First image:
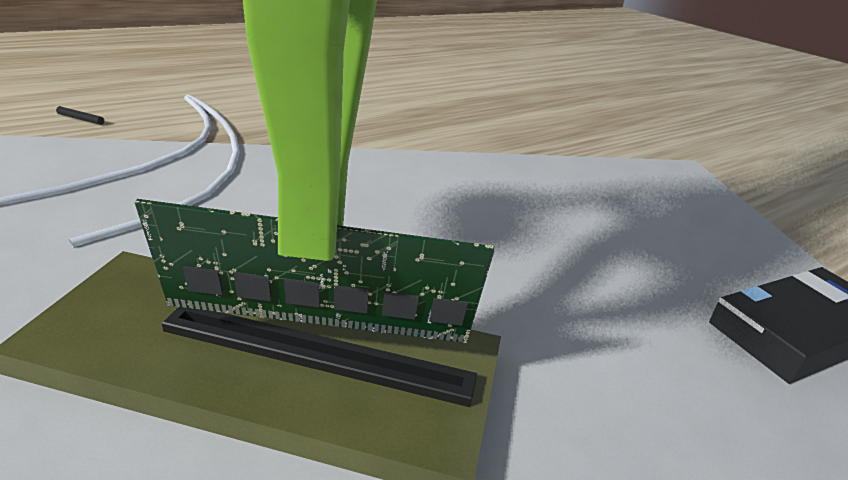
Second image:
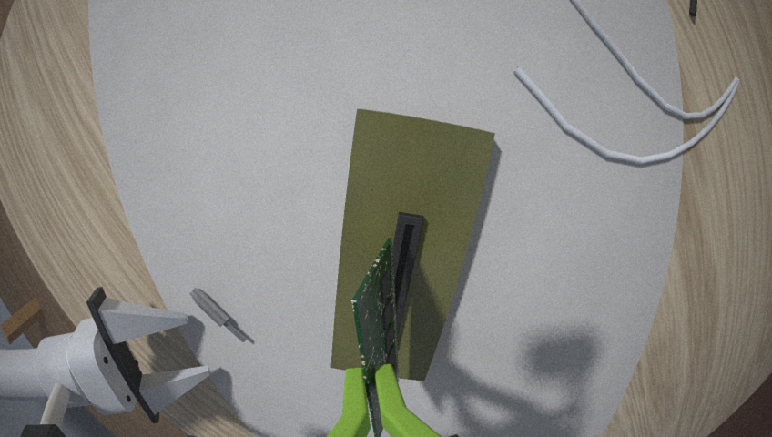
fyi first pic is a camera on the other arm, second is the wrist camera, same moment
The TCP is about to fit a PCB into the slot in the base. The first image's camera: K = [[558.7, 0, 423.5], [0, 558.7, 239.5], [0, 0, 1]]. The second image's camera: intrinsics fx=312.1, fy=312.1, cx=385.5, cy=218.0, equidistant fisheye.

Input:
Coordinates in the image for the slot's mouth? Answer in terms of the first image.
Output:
(316, 346)

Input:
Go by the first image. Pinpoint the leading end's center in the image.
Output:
(319, 322)

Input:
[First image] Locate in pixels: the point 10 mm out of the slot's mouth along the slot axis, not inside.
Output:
(315, 322)

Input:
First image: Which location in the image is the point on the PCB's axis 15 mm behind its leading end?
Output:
(318, 291)

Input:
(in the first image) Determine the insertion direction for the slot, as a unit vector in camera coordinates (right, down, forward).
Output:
[-0.08, 0.84, 0.53]

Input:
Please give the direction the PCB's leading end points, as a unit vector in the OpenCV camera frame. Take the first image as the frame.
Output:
[-0.12, 0.70, 0.70]

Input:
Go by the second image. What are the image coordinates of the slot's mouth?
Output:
(392, 310)

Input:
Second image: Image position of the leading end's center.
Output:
(394, 323)

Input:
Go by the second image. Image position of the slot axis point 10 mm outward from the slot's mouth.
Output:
(391, 323)

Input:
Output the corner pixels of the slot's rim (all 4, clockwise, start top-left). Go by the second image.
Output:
(405, 224), (414, 225), (383, 371), (376, 370)

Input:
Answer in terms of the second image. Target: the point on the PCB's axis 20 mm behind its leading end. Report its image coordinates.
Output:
(383, 353)

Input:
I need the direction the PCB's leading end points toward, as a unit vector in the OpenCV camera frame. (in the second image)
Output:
[0.26, -0.39, 0.88]

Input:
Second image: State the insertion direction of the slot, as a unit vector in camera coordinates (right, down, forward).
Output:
[0.06, -0.35, 0.94]

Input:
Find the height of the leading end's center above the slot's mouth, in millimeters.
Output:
8.7

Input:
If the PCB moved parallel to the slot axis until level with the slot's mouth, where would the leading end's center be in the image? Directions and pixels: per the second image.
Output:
(395, 311)

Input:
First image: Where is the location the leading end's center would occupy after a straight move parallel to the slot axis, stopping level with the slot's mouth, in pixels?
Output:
(319, 344)

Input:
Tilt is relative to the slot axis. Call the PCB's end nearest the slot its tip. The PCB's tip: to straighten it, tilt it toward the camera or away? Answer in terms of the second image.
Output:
Away, by 4°.

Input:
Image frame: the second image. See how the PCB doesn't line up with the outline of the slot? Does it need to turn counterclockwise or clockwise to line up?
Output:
clockwise

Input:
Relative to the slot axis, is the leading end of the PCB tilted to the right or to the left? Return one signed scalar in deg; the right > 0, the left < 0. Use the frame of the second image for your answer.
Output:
+12

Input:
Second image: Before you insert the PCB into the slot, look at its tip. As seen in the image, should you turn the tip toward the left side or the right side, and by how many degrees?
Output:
The left side, 12 degrees

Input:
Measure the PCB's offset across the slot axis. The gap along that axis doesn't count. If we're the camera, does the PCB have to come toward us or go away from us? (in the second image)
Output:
toward us

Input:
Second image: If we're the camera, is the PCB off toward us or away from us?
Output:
away from us
